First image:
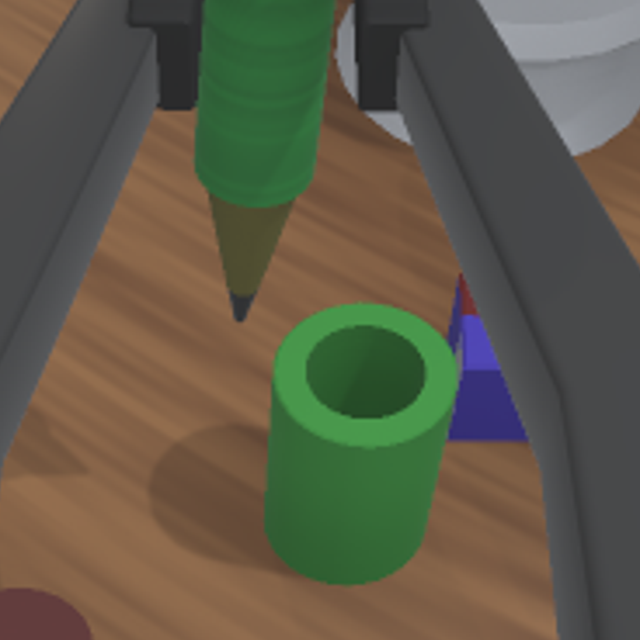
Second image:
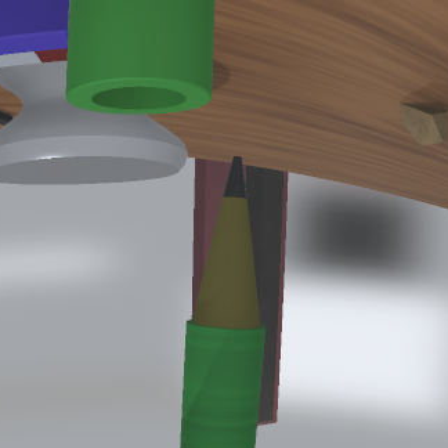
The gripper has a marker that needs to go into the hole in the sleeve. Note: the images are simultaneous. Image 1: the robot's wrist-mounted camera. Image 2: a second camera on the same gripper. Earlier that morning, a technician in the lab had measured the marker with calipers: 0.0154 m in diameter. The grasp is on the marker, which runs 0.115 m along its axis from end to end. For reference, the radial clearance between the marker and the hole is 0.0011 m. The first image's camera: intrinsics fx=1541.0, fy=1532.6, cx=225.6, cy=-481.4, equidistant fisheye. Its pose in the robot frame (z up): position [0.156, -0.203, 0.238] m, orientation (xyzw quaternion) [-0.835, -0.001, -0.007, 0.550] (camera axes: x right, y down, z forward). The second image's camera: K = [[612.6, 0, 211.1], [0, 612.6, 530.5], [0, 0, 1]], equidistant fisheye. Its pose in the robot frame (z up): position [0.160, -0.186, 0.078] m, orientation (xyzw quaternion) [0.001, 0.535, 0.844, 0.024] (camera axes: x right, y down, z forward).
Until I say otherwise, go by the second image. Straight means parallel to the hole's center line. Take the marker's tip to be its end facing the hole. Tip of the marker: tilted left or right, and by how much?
Right by 2°
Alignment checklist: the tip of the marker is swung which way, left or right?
right
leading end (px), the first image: (239, 318)
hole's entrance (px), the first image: (365, 371)
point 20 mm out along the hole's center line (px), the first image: (376, 290)
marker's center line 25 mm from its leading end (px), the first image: (250, 204)
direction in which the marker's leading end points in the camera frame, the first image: [-0.05, 0.93, 0.37]
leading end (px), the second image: (237, 156)
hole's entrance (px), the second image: (138, 98)
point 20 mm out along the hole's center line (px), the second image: (136, 198)
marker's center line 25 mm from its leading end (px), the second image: (228, 284)
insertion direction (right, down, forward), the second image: [0.02, -0.90, -0.43]
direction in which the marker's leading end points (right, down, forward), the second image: [0.06, -0.89, -0.45]
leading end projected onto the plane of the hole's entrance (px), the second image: (239, 100)
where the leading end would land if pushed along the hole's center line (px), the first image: (238, 363)
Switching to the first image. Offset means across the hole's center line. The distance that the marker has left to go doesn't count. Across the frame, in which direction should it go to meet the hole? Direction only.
right
